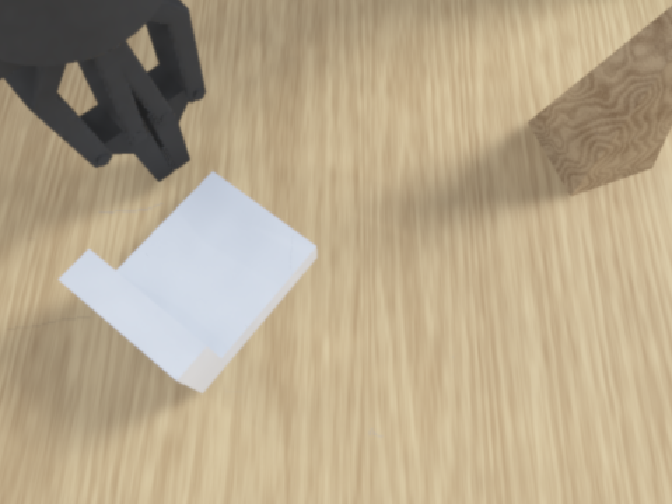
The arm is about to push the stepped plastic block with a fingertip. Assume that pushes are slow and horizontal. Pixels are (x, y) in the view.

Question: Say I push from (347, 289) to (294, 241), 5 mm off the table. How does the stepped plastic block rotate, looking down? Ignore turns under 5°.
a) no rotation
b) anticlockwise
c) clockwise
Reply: b
